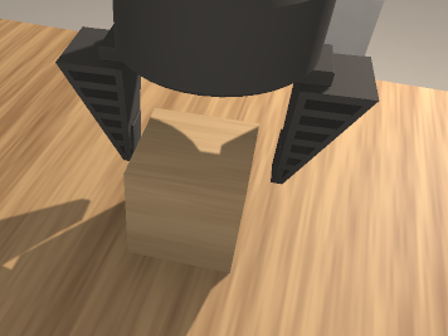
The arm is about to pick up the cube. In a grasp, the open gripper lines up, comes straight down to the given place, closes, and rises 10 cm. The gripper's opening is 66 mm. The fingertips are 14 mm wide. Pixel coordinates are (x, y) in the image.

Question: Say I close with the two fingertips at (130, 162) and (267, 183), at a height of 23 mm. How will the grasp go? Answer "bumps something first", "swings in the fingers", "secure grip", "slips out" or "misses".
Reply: secure grip
